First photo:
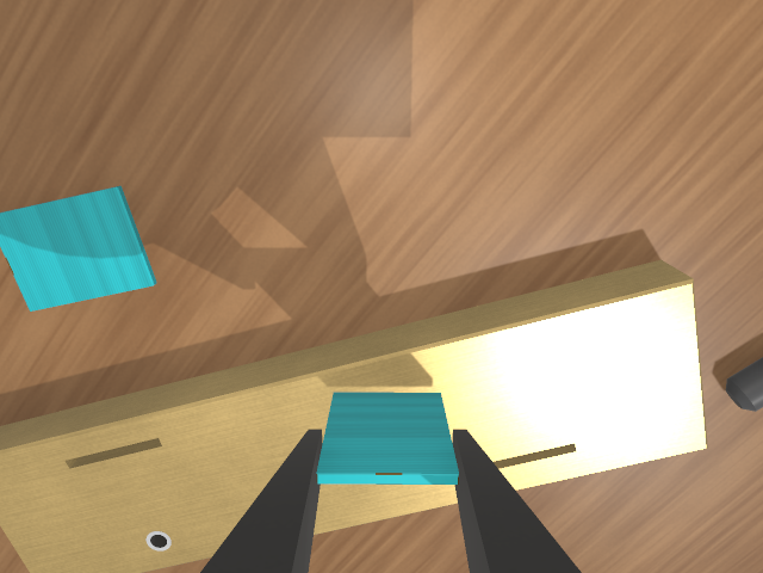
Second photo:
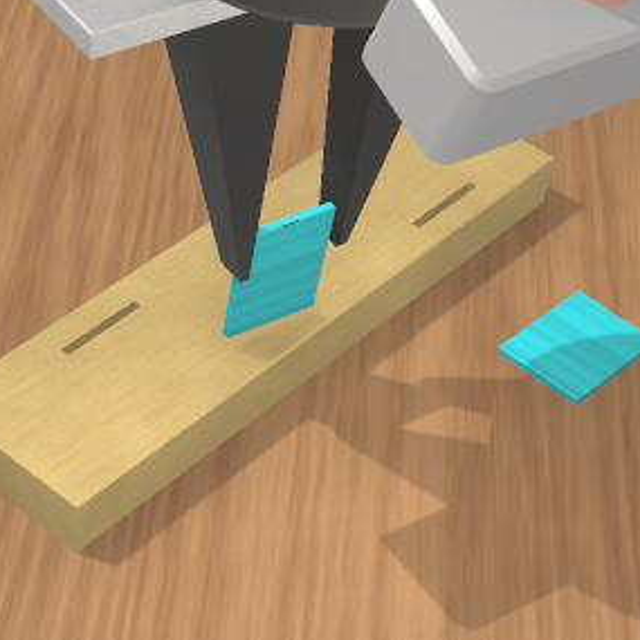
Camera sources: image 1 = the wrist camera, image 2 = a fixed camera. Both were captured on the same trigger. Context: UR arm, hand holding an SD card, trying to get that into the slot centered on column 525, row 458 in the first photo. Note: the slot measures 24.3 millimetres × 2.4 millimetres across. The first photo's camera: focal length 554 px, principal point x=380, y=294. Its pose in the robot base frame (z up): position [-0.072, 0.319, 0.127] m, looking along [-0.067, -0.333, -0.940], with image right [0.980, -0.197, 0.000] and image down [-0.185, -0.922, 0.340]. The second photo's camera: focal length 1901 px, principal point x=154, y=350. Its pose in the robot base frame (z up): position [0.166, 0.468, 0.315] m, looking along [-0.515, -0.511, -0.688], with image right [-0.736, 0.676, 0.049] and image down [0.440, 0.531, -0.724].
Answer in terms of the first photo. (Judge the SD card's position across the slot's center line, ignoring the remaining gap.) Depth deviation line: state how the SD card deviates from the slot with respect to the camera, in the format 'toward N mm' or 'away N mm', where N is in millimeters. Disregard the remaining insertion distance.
toward 26.5 mm

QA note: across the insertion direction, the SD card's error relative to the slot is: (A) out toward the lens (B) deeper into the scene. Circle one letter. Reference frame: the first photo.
A

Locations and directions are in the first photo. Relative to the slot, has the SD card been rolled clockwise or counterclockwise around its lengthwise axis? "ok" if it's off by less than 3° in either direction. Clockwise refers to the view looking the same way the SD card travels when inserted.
clockwise

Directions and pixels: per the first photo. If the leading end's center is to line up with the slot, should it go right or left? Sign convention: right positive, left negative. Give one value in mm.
27.9

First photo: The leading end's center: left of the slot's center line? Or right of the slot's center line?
left

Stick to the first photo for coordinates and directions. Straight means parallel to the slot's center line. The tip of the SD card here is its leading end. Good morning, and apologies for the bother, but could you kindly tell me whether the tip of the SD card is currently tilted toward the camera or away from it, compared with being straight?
Away

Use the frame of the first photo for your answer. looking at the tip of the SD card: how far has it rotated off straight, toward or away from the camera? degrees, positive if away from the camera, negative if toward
+5°
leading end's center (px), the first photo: x=387, y=396
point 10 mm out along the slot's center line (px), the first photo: x=536, y=486
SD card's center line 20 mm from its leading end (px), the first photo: x=387, y=442
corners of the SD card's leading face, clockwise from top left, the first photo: x=333, y=391, x=440, y=392, x=440, y=400, x=333, y=400
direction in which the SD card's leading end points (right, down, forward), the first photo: [0.01, -0.26, 0.97]
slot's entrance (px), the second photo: x=101, y=327
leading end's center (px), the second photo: x=268, y=319
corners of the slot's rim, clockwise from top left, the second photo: x=60, y=349, x=134, y=300, x=141, y=305, x=68, y=354
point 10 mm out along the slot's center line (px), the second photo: x=103, y=295
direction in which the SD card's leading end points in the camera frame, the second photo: [-0.10, 0.67, 0.73]
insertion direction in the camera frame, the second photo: [-0.05, 0.72, 0.69]
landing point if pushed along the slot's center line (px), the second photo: x=266, y=330
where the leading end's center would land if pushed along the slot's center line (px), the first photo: x=386, y=389

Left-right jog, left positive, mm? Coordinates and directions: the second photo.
38.3 mm

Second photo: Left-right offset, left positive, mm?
-38.3 mm
